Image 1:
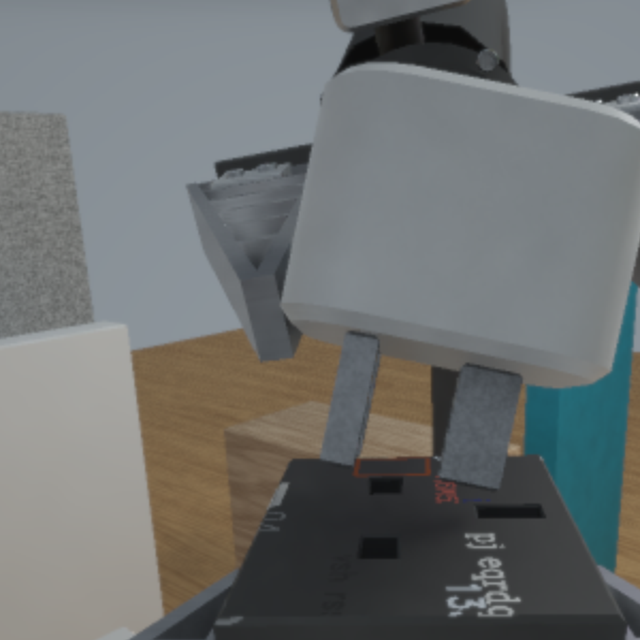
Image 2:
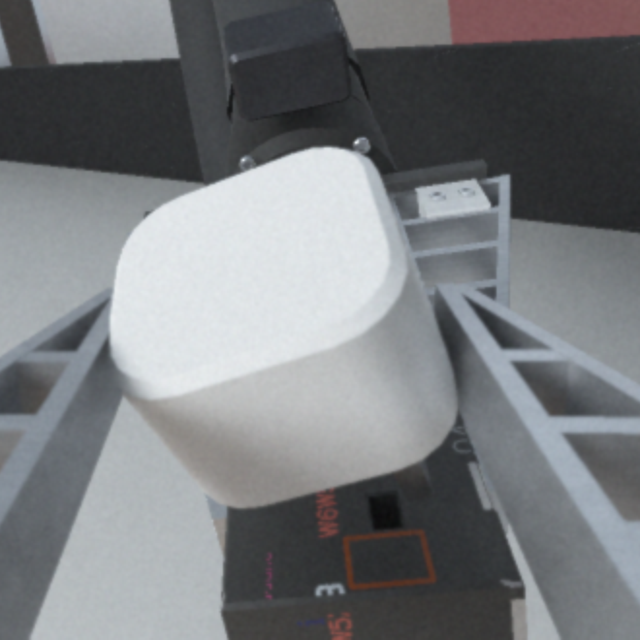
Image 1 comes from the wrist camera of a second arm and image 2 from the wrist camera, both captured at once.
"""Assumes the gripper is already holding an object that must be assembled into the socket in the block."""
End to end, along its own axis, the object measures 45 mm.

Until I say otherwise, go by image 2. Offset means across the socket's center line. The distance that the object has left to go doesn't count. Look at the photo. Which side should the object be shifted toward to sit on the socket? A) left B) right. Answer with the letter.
A
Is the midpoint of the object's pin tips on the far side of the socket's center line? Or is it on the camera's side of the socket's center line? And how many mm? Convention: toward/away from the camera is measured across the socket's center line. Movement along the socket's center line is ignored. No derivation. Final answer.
camera's side, 0.2 mm
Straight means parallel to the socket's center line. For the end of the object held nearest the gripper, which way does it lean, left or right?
left
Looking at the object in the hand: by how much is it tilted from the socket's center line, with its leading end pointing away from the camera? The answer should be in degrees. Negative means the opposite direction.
14
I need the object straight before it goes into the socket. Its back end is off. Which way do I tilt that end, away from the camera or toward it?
Away from the camera.
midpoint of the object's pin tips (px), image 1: [411, 473]
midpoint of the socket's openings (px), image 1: [453, 511]
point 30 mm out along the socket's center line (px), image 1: [452, 286]
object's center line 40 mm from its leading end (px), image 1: [474, 176]
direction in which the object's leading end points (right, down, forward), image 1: [-0.20, 0.98, 0.05]
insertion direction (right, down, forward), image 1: [0.03, 0.96, 0.29]
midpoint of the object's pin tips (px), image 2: [346, 436]
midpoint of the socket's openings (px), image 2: [319, 465]
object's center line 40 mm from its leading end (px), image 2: [254, 276]
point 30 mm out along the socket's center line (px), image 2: [291, 316]
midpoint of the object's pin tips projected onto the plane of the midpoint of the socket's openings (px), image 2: [351, 462]
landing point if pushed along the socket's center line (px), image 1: [412, 512]
